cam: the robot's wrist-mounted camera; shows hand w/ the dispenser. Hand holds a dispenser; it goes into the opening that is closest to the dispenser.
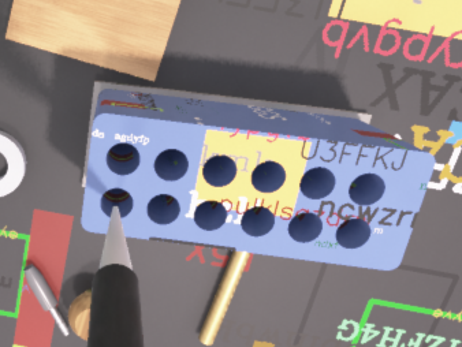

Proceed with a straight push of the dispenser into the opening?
Yes. It's lined up and straight, so push it straight in.
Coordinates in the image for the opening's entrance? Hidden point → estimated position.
x=116, y=203
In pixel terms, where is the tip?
x=115, y=208
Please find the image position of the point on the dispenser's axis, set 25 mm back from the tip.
x=115, y=242
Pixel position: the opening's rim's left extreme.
x=100, y=203
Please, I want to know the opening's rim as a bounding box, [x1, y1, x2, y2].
[100, 188, 133, 218]
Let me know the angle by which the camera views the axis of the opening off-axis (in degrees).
21.9 deg
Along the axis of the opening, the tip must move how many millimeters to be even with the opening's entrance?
6.1 mm
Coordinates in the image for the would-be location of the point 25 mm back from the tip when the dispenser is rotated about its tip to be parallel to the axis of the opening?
x=115, y=242
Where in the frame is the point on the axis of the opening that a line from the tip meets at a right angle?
x=116, y=210
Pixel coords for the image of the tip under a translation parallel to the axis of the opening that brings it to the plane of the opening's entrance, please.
x=115, y=201
